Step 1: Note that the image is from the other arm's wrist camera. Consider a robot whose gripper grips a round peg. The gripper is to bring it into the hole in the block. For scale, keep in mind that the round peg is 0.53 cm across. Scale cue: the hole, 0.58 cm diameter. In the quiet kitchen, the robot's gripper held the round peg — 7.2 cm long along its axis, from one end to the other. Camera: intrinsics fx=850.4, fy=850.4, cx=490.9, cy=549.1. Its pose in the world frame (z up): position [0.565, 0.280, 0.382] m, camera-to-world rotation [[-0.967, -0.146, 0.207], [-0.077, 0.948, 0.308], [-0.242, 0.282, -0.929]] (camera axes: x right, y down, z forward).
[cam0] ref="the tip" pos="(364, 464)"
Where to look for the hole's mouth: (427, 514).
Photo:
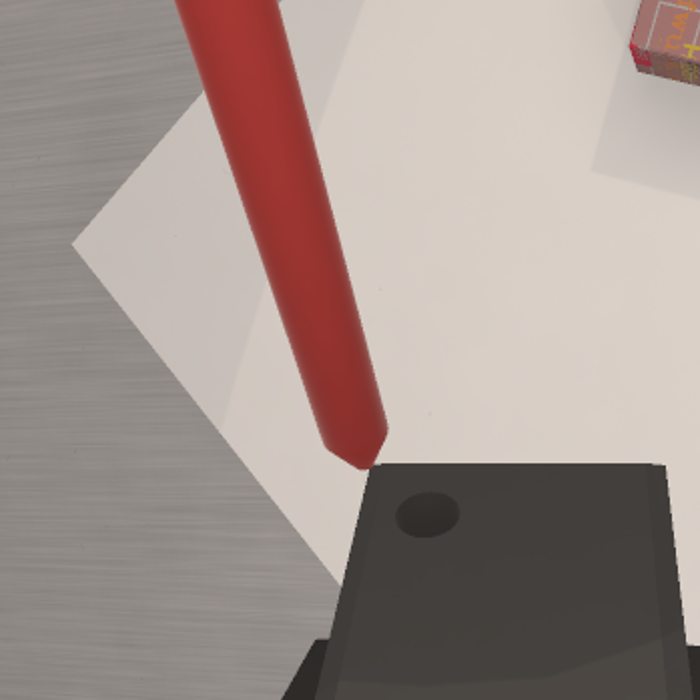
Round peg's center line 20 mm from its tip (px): (295, 231)
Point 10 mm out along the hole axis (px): (413, 424)
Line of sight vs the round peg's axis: 51°
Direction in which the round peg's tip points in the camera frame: [0.12, 0.68, 0.72]
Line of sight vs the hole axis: 46°
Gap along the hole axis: 7 mm
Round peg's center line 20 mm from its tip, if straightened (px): (314, 231)
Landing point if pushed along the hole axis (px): (376, 521)
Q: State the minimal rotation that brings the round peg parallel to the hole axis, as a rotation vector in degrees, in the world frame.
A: [0, -2, -3]
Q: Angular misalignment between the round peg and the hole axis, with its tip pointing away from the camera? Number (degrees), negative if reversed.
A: -1
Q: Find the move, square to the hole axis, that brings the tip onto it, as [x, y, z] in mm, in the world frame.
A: [-4.1, -0.8, -1.5]
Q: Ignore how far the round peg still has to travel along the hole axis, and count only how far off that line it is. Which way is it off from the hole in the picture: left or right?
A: Left
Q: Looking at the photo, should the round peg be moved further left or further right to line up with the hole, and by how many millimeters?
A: Further right, 4 mm
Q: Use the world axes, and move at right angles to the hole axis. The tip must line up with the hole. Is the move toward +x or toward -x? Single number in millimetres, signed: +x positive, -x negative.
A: -4
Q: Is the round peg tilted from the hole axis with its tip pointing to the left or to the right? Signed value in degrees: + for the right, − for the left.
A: 3
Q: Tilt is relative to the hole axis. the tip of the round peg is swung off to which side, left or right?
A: right
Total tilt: 4°
